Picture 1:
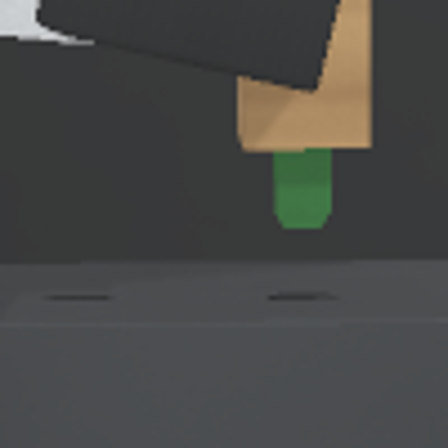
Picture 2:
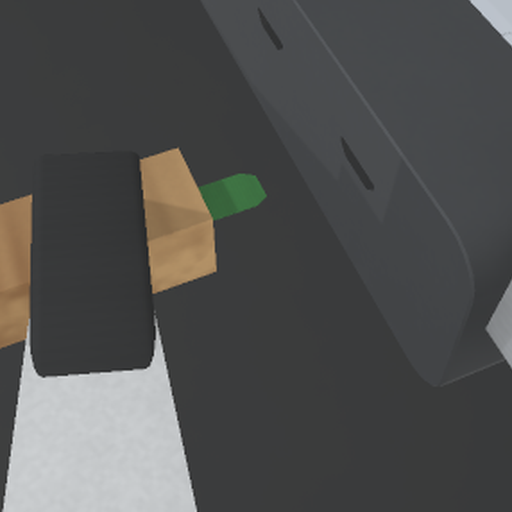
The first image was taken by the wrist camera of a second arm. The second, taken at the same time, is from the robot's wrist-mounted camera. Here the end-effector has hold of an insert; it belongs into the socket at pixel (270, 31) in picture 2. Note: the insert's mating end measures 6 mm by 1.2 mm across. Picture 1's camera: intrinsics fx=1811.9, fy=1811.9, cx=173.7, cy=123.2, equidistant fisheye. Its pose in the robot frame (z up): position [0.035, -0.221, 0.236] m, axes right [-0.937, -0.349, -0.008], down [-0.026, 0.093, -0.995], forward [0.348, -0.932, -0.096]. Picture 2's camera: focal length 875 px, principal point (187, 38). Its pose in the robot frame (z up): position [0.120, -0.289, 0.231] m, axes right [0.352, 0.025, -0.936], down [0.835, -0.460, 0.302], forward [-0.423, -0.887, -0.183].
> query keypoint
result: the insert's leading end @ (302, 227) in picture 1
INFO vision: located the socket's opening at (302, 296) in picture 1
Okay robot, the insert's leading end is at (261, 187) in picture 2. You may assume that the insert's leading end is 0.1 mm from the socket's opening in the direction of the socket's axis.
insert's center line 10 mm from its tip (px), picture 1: (302, 135)
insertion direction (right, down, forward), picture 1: [0.02, 0.99, 0.14]
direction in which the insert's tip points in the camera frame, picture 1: [0.02, 0.99, 0.14]
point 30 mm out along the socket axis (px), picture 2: (7, 109)
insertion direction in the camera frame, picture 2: [0.94, -0.27, 0.22]
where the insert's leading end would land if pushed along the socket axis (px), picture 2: (262, 187)
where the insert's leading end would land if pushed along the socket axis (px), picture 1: (302, 228)
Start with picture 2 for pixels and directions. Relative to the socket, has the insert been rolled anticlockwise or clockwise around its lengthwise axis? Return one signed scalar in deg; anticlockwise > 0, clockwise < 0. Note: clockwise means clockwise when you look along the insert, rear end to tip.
3
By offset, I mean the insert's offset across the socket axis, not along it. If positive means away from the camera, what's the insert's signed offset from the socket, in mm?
+25 mm
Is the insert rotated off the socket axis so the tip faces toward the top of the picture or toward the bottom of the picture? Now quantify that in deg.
0°
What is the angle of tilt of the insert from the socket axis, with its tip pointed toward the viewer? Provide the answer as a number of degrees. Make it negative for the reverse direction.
0
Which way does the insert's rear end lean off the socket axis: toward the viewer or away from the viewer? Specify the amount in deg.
0°
